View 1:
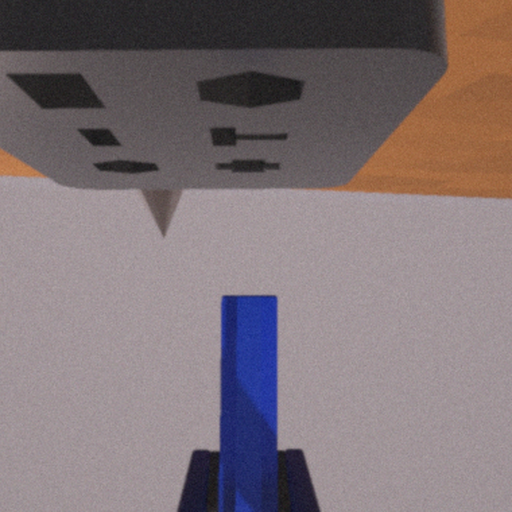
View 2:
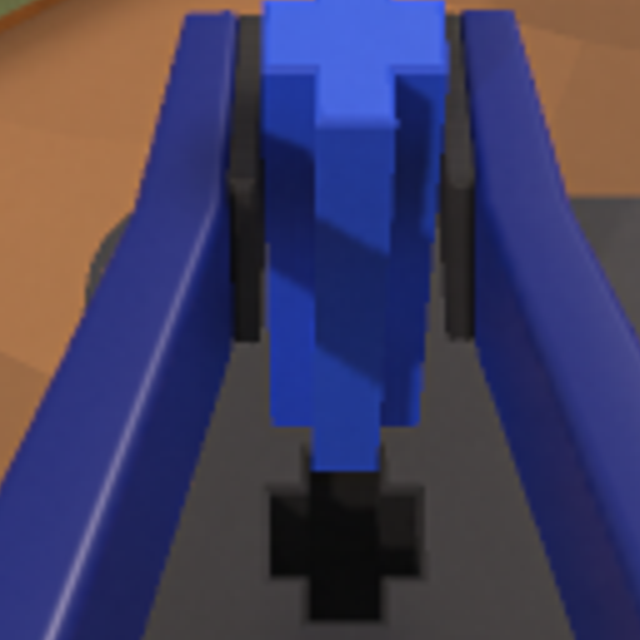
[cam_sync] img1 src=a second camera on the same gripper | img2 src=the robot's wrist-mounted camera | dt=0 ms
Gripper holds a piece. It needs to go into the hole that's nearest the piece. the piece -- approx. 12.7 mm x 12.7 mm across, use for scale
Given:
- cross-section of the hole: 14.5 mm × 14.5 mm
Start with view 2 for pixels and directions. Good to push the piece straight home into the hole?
No. Move the piece 1 mm closer to the camera. Then push it straight in.
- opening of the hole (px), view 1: [248, 166]
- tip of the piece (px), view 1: [249, 295]
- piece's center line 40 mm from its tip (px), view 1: [248, 477]
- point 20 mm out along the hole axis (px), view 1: [249, 250]
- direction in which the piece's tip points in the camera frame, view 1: [0.01, -0.99, 0.16]
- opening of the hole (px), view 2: [344, 533]
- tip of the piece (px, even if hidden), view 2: [344, 394]
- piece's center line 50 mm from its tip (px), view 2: [352, 107]
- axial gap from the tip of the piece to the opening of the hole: 30 mm
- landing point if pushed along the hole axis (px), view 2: [344, 522]
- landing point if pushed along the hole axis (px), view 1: [248, 167]
